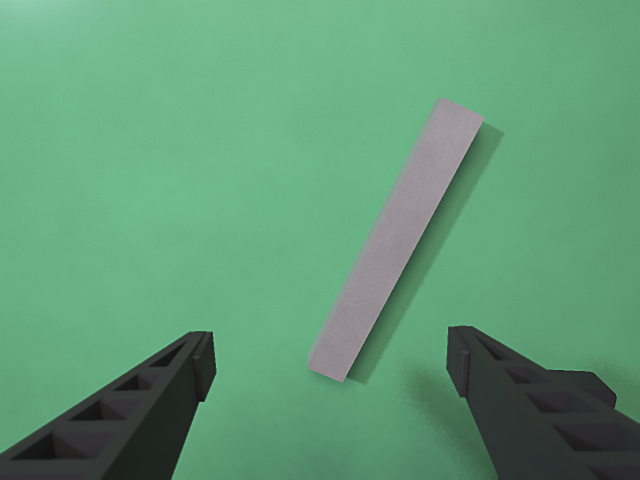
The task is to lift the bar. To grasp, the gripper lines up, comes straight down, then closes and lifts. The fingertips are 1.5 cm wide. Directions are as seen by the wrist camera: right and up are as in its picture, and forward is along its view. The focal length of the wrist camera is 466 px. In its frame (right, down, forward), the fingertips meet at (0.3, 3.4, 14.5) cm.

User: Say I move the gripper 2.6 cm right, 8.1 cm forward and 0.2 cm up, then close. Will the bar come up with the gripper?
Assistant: Yes.

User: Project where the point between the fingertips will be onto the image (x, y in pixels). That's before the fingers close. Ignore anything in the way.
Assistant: (381, 306)

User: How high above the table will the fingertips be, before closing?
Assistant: 0.8 cm
